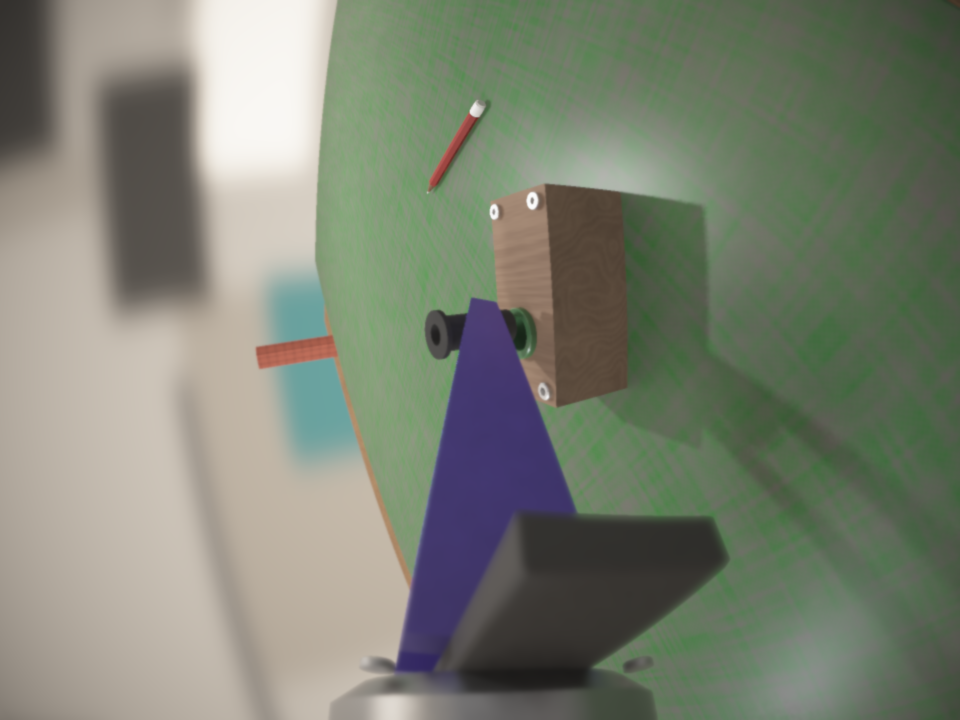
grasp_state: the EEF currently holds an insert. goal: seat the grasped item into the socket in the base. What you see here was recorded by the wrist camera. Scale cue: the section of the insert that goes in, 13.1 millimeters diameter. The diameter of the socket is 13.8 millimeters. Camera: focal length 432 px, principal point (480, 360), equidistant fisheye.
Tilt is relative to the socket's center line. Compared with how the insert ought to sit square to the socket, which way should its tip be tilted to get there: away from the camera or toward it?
Toward it

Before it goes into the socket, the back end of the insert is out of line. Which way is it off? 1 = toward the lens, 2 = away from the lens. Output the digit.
1

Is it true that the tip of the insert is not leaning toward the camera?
Yes

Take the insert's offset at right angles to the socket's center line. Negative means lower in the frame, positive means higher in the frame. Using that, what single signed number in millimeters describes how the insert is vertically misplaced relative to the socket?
+3.6 mm
